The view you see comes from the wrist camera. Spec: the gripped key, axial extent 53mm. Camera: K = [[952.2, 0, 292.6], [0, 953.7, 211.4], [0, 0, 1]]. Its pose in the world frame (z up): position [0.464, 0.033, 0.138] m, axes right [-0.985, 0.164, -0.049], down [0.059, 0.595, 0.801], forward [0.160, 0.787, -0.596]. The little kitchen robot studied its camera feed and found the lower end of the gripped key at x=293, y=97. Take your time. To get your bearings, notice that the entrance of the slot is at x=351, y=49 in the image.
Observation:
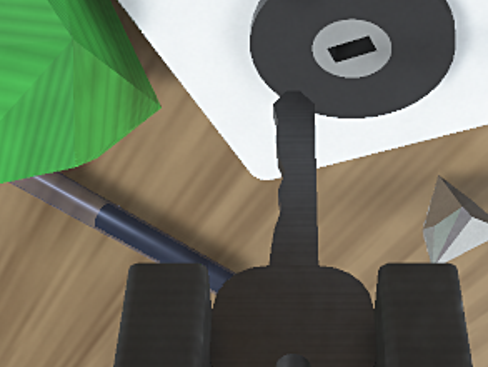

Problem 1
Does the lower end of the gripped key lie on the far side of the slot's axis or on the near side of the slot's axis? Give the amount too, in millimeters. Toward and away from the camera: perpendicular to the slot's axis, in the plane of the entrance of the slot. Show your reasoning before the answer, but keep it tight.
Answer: Tip at x=293, y=97, slot at x=351, y=49
Gap along the axis ≈ 11.1 mm
Pushed straight in, it lands at x=296, y=44
Its miss has a component of 2.6 px to the near side
Scale that way ≈ 4.8 px/mm
Offset = 2.6 / 4.8 = 0.5 mm
Answer: Near side, 0.5 mm
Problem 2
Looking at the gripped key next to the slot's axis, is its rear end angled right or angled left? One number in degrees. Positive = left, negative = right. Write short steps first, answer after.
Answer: Tip at x=293, y=97
30 mm back along its center line: x=293, y=251
If it were straight, that would be at x=281, y=269
The difference has a component of 11.3 px right
At about 7.92 px/mm, that's 11.3 / 7.92 = 1.4 mm
Its rear end leans asin(1.4 / 30) = 3° that way, so its tip points left
Answer: -3
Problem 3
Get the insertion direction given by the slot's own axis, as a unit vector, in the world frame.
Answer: [0.00, 0.00, -1.00]
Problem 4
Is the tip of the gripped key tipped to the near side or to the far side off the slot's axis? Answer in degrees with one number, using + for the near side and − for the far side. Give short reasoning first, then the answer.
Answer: Tip at x=293, y=97
30 mm back along its center line: x=293, y=251
If it were straight, that would be at x=281, y=269
The difference has a component of 16.8 px to the near side
At about 4.41 px/mm, that's 16.8 / 4.41 = 3.8 mm
Its rear end leans asin(3.8 / 30) = 7° that way, so its tip points to the far side
Answer: -7
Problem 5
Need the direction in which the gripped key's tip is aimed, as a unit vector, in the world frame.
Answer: [0.07, 0.12, -0.99]
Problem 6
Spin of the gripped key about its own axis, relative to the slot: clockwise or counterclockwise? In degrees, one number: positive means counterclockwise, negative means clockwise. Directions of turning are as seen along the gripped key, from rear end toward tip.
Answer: -25
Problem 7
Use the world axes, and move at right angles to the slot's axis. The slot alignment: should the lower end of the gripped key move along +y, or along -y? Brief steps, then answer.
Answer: Move right ≈ 8.5 mm, along [-0.99, 0.17, 0.00]
Move to the far side ≈ 0.5 mm, along [0.17, 0.99, 0.00]
y: 8.5 × 0.17 + 0.5 × 0.99 = 1.9 mm
Answer: +y
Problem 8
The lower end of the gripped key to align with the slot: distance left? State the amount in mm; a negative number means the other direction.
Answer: -8.5
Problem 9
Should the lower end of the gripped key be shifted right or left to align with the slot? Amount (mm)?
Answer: Right, 8.5 mm
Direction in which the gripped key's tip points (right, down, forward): [0.00, -0.72, 0.69]
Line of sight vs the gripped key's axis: 39 deg
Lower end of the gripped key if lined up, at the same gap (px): x=351, y=102
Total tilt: 8 deg
